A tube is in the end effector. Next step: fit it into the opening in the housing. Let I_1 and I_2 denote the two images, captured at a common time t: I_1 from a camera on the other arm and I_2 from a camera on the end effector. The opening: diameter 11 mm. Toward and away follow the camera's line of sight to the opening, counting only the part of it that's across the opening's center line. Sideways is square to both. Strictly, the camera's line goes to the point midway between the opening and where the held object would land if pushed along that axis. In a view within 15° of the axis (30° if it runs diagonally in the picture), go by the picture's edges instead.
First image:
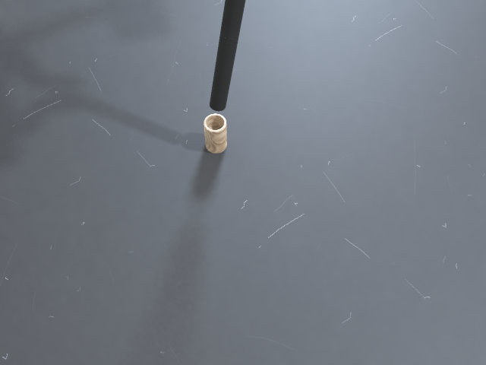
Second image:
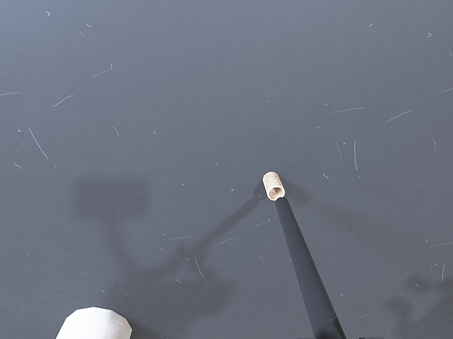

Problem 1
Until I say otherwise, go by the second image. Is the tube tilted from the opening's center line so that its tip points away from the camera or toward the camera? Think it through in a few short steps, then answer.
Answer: Tip at (281, 203)
50 mm back along its center line: (294, 238)
If it were straight, that would be at (300, 252)
The difference has a component of 14.3 px toward the camera
At about 1.41 px/mm, that's 14.3 / 1.41 = 10.1 mm
Its rear end leans asin(10.1 / 50) = 12° that way, so its tip points away from the camera
=> away
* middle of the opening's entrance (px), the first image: (215, 122)
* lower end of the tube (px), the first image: (217, 105)
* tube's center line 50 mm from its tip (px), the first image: (230, 31)
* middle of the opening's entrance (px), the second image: (276, 193)
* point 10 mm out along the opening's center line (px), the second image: (278, 200)
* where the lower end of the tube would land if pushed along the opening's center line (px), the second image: (277, 191)
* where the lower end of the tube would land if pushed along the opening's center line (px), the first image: (218, 122)
